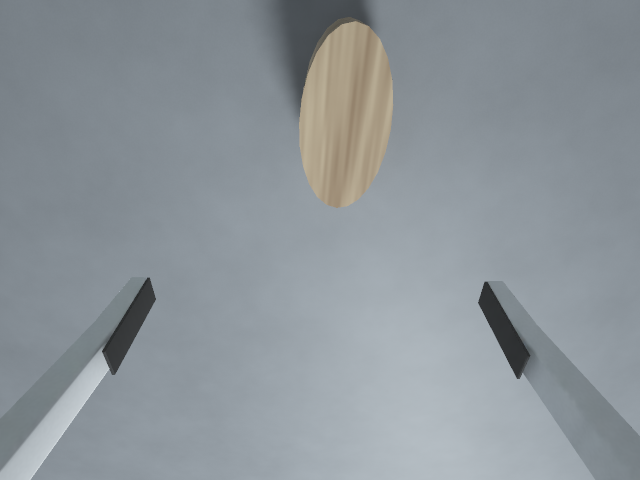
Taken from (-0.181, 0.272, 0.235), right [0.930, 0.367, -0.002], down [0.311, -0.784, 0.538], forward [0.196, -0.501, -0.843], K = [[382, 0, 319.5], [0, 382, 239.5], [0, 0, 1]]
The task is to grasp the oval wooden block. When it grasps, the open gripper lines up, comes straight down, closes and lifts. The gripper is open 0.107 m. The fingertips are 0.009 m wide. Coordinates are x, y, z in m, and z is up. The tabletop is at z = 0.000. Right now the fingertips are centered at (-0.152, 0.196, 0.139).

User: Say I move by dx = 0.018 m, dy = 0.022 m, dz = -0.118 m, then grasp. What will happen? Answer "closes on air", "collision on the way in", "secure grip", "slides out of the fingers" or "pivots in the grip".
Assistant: secure grip

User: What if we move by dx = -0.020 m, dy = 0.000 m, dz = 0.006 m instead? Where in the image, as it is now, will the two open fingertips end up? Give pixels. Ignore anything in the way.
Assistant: (77, 283) and (432, 287)

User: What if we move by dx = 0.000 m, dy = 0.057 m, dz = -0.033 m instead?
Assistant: (217, 97) and (545, 101)

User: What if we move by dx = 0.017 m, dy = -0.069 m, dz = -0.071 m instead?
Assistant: (211, 303) and (394, 305)
